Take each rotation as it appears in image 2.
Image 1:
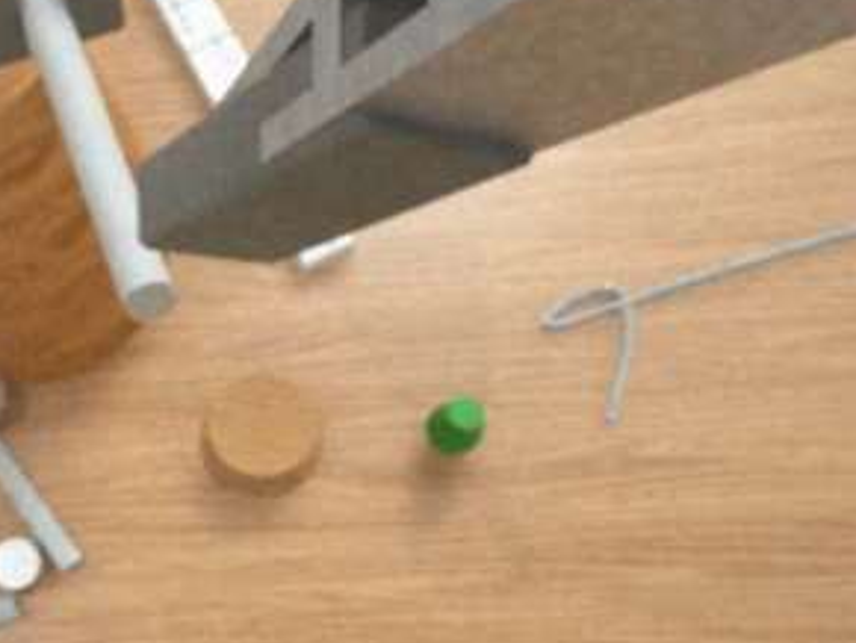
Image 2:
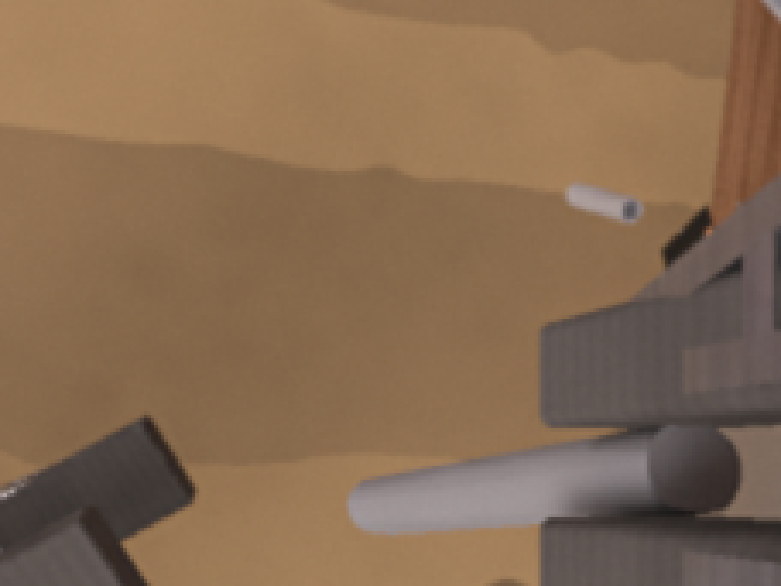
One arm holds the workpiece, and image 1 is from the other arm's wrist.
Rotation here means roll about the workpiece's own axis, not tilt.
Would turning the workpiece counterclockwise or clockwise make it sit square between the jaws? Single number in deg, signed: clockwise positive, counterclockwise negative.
-7

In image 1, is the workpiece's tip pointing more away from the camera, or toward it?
Toward
